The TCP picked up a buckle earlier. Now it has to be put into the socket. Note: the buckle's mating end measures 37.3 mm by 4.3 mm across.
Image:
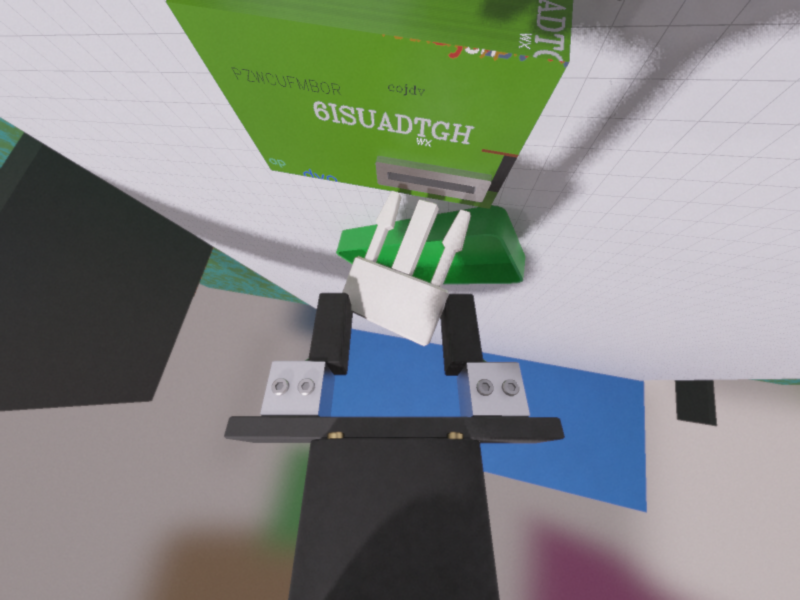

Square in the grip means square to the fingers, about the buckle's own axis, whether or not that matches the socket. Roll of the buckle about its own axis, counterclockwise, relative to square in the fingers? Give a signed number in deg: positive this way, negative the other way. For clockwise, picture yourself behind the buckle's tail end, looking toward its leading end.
21
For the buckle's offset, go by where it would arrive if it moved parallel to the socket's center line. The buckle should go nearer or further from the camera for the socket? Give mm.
Further, 5 mm.
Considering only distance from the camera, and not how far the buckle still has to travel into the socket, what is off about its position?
It is too close to the camera
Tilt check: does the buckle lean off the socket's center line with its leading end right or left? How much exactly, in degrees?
right, 11°
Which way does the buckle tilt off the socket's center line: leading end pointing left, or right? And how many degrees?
right, 11°
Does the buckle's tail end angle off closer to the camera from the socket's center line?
no
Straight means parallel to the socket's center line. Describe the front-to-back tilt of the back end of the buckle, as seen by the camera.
Leaning away from the camera
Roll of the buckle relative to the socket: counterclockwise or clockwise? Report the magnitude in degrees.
counterclockwise, 15°
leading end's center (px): (429, 203)
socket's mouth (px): (431, 182)
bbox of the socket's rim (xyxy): [387, 171, 477, 194]
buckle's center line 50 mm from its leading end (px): (382, 320)
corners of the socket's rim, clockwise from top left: (387, 171), (477, 187), (474, 194), (387, 179)
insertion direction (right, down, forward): [0.19, -0.95, 0.25]
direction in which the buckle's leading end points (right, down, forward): [0.37, -0.93, -0.04]
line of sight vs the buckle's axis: 73°
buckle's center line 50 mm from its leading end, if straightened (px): (405, 326)
